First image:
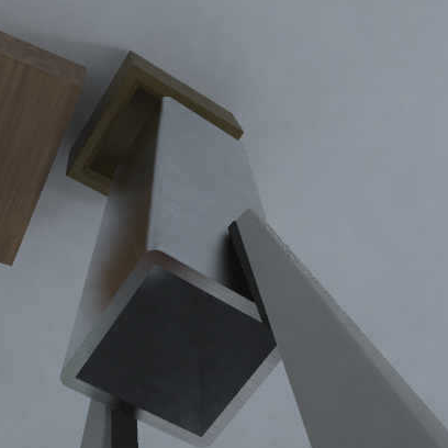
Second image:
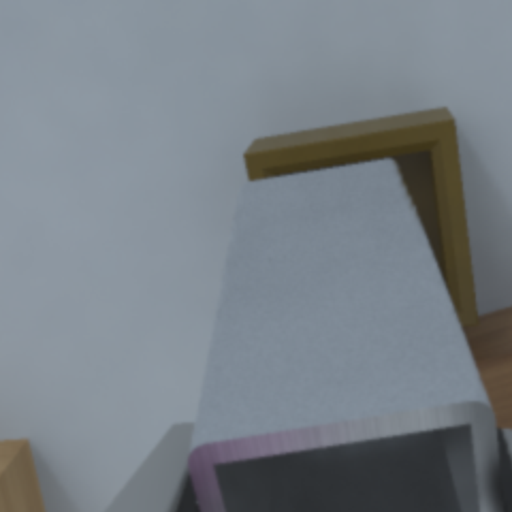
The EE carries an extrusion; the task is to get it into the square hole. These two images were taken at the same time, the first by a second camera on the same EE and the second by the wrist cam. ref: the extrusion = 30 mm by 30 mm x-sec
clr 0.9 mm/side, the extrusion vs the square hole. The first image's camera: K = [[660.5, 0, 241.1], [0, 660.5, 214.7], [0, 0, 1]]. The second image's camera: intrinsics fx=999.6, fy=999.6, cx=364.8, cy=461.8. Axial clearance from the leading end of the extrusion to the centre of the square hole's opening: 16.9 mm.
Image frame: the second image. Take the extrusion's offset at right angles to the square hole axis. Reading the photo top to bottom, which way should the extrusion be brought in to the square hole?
Toward the bottom

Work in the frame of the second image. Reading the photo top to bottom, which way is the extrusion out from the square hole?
Toward the top

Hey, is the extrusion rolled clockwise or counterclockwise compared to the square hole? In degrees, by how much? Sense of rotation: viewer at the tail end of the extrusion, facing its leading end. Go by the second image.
clockwise, 1 deg

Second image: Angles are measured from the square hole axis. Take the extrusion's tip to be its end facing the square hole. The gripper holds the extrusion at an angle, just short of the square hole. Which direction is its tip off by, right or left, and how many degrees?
Left, 4 degrees

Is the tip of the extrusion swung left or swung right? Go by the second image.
It's swung left.

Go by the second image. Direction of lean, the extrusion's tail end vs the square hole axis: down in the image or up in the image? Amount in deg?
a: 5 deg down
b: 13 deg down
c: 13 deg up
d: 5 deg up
a

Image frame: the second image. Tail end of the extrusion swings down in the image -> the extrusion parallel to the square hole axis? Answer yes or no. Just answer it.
no

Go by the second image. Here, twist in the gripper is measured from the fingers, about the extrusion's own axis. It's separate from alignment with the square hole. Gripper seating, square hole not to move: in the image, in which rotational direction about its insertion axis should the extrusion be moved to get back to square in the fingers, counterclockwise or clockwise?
Clockwise
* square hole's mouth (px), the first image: (156, 153)
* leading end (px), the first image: (180, 161)
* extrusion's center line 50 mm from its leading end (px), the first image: (180, 230)
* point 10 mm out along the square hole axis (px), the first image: (158, 164)
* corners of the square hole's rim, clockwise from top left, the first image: (138, 87), (222, 137), (171, 214), (88, 170)
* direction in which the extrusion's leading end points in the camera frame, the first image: [-0.08, -0.40, 0.91]
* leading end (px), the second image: (330, 249)
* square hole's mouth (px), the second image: (365, 243)
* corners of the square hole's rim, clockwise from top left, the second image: (274, 177), (431, 151), (451, 305), (303, 328)
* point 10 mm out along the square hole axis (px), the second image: (365, 254)
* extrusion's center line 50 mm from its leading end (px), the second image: (341, 356)
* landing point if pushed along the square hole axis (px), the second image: (333, 230)
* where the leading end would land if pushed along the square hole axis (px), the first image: (175, 143)
